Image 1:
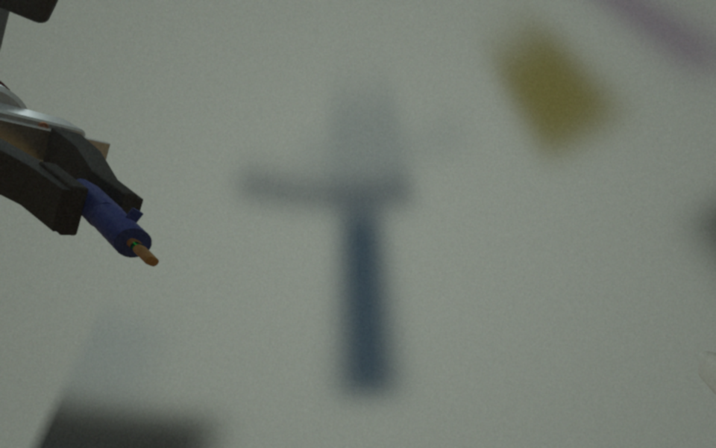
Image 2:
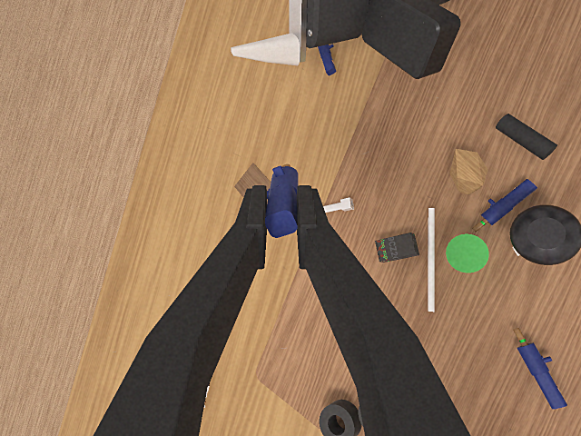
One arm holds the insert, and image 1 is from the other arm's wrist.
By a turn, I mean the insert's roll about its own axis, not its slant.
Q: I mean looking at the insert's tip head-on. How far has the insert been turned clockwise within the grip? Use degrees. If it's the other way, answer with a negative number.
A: +22

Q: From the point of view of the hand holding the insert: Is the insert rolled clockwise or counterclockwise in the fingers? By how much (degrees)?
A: 22° counterclockwise
